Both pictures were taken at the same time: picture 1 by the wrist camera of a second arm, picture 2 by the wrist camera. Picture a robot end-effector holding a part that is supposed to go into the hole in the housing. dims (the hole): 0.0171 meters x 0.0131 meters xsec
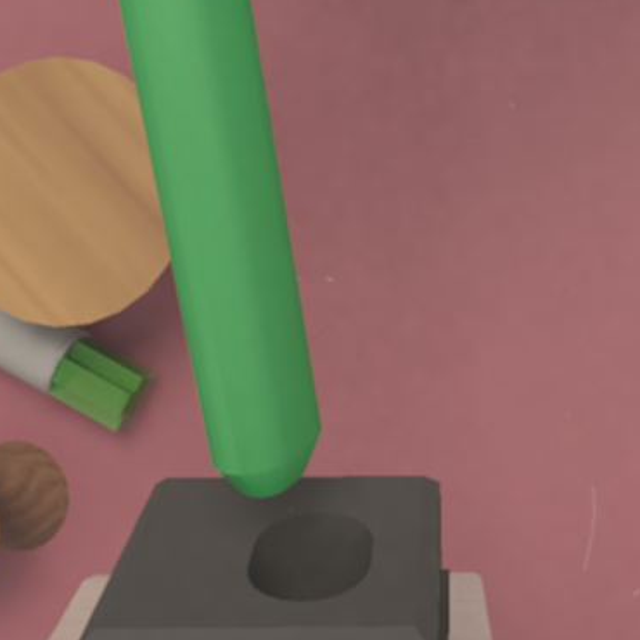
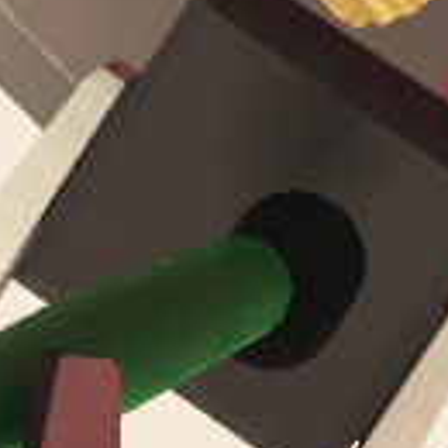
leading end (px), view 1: (274, 478)
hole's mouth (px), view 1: (311, 554)
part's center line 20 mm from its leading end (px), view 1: (241, 299)
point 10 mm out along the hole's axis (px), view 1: (306, 472)
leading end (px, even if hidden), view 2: (230, 293)
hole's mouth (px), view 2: (283, 280)
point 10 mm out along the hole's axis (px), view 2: (271, 297)
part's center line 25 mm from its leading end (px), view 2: (160, 325)
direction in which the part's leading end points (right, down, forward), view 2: [0.18, 0.13, 0.98]
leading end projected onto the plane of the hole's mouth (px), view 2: (244, 276)
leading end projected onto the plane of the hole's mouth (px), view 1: (279, 563)
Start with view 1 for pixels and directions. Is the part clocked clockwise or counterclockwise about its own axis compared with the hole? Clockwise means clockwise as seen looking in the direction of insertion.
clockwise
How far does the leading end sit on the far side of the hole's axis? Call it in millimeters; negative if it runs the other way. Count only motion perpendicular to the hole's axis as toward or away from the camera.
-1
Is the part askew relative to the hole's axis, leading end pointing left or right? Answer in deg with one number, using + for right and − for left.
5.9
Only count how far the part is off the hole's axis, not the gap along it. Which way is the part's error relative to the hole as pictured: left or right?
Left
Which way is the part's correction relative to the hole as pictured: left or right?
Right
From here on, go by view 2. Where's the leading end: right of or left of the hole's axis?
left
